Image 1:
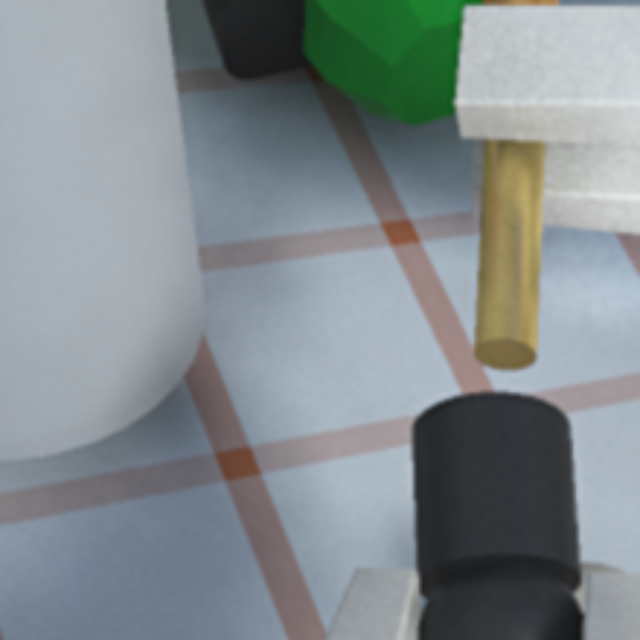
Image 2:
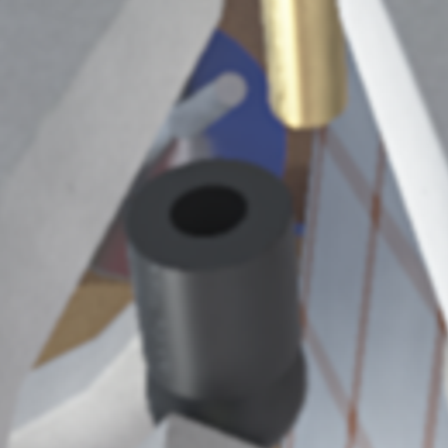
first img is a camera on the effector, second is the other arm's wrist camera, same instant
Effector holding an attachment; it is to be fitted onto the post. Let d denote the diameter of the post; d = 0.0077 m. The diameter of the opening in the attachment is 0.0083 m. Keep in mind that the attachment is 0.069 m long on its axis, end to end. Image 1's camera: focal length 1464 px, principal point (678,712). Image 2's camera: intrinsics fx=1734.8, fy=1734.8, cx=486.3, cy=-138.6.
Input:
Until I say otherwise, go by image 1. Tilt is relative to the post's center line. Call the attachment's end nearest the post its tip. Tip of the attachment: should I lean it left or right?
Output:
Right.
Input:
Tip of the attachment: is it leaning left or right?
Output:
Left.
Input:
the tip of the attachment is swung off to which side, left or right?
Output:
left
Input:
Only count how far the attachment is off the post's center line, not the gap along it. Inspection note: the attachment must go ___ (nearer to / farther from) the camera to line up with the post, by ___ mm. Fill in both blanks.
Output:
Farther from, 11 mm
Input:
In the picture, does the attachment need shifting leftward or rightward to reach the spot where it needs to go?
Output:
It needs shifting rightward.
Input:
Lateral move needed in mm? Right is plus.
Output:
1 mm
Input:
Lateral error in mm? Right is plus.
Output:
-1 mm
